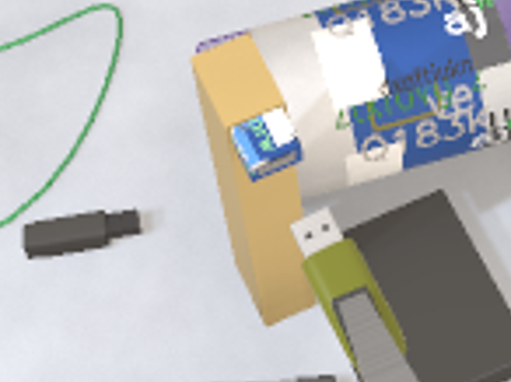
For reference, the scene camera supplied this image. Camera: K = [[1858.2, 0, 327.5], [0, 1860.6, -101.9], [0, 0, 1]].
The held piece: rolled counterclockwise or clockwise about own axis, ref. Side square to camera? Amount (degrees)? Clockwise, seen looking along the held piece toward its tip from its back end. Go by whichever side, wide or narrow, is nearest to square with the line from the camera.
Can't tell exactly from this view: somewhere between 40.0° clockwise and 0.0°. I'd look again from closer, or from another side.
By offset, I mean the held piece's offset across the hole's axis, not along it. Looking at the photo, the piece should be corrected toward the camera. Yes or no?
No
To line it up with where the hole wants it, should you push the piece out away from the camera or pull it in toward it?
Push out
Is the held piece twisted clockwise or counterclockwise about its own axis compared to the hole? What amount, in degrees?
Unclear from this view: somewhere between 32.0° clockwise and 8.0° counterclockwise. A closer look or another angle would help.
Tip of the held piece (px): (308, 218)
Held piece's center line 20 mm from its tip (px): (339, 276)
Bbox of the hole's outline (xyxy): [256, 150, 296, 175]
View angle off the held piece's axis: 67.7°
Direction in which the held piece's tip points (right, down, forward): [-0.44, -0.74, 0.51]
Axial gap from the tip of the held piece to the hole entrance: 26.3 mm
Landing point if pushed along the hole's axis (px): (272, 148)
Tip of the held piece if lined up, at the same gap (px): (312, 233)
